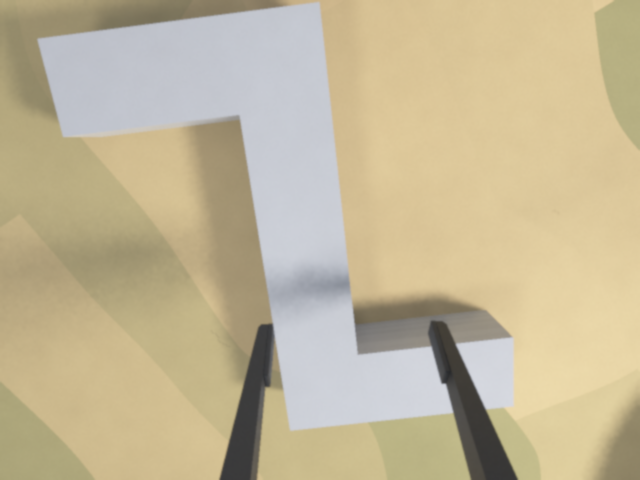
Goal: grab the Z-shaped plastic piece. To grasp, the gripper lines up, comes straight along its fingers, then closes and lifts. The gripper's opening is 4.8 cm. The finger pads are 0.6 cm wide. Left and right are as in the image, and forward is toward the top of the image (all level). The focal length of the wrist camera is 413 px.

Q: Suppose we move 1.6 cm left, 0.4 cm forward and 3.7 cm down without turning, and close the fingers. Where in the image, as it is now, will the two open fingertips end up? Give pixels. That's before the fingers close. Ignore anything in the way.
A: (243, 277) and (365, 275)

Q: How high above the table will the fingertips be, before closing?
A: 0.9 cm

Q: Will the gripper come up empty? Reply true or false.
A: false

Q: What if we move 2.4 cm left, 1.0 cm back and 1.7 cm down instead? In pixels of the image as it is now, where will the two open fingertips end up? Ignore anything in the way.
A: (212, 333) and (347, 330)
